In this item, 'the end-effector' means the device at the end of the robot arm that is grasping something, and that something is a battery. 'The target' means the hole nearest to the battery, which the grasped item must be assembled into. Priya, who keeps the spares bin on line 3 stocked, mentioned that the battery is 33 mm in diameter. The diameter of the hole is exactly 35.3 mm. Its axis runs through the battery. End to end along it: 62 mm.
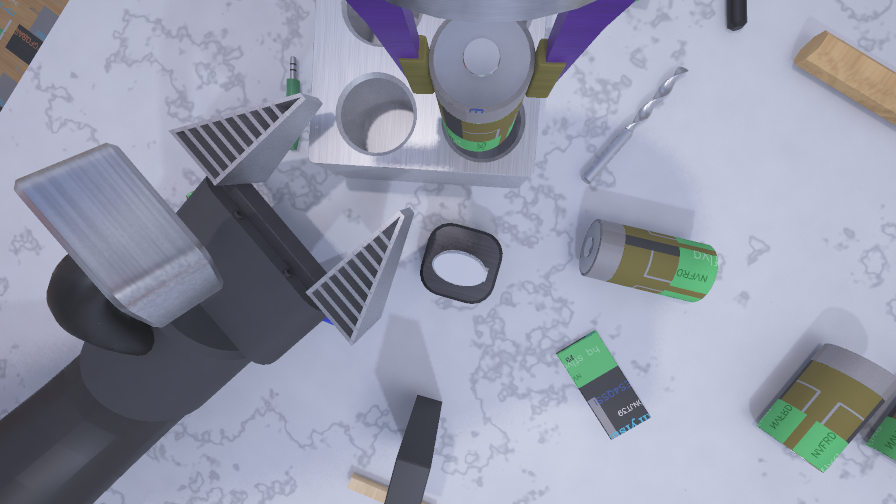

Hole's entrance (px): (483, 120)
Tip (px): (478, 115)
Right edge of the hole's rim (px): (521, 122)
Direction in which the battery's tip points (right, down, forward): [0.06, -0.05, 1.00]
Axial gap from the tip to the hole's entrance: 3.6 mm
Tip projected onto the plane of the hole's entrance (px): (478, 117)
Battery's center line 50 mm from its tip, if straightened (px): (480, 72)
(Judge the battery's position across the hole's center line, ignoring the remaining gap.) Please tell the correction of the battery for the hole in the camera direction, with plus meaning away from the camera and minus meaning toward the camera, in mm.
-1.1 mm
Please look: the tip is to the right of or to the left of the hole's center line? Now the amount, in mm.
Left, 2.4 mm
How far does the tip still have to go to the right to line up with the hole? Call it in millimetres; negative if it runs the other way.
+2.4
